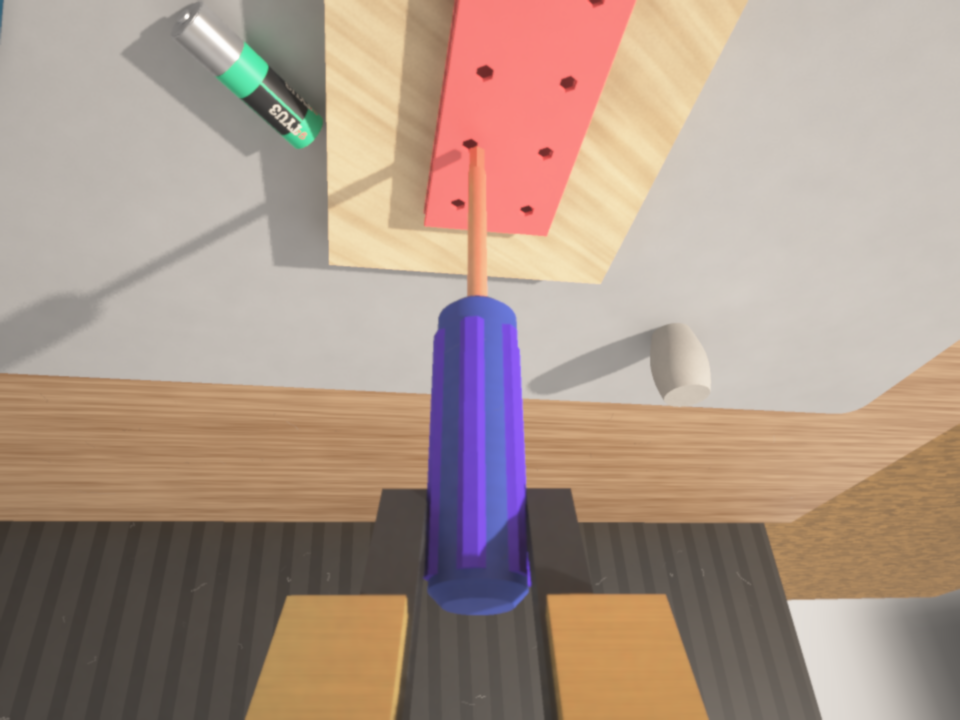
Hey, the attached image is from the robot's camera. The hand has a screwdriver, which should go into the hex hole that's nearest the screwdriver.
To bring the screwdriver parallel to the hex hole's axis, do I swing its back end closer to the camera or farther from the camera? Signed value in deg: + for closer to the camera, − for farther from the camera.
-1
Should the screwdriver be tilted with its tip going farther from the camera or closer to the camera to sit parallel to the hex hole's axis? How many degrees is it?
closer, 1°
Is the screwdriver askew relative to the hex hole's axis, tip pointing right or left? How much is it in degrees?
right, 3°
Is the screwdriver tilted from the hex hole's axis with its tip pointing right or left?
right
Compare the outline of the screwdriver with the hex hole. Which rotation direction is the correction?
Clockwise
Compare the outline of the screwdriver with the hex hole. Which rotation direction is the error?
Counterclockwise
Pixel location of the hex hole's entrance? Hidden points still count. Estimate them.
(469, 145)
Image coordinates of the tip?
(476, 152)
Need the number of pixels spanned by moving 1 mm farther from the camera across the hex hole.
2.5
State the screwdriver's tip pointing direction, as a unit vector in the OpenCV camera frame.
[0.00, -0.84, 0.55]
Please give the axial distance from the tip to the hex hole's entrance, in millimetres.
3.9 mm
